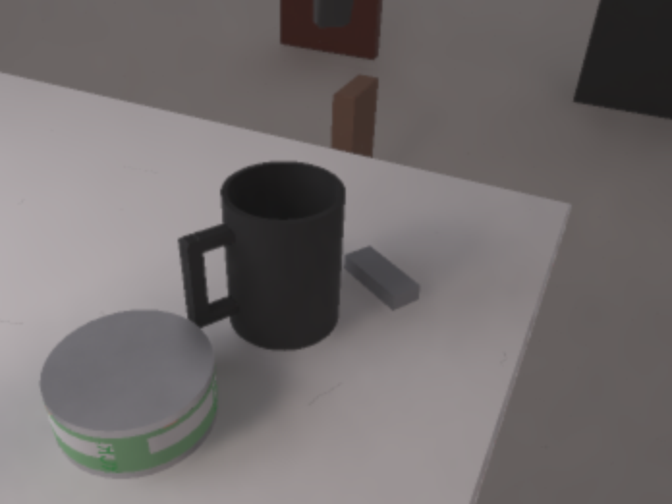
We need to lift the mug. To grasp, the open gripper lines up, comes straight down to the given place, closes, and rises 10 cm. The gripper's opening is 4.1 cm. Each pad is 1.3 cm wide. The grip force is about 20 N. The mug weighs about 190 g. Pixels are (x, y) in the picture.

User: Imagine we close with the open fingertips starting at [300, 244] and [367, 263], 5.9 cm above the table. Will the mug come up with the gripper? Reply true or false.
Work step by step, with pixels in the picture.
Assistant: Way in: clear.
The fingers overlap it by 3.1 cm from their tips.
Width at the pads: 0.4 cm
Once gripped, the pads press on it head-on.
Weight: about 190 g
Center of mass: [274, 266], 3.6 cm horizontally from the middle of where it's gripped
The pads can hold that.
Answer: true
